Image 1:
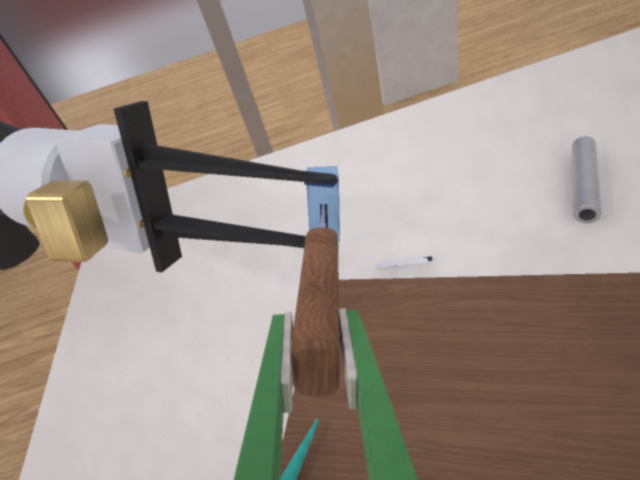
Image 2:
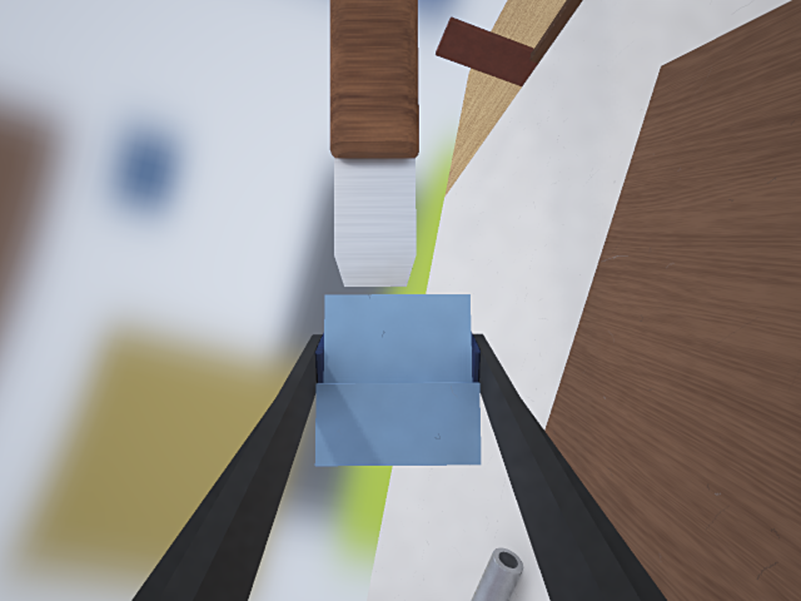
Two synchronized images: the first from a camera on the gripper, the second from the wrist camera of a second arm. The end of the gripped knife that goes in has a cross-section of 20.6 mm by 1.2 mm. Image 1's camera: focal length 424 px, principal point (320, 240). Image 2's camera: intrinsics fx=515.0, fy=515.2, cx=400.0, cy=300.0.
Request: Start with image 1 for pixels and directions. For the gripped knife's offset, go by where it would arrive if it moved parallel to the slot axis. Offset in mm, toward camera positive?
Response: 5.6 mm
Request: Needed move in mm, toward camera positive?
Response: -5.6 mm
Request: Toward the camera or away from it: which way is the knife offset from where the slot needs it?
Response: Toward
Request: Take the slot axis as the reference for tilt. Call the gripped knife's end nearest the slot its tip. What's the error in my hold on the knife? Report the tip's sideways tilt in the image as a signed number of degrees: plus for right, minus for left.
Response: 3°
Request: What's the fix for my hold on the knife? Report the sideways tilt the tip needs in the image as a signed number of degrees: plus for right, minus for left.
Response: -3°
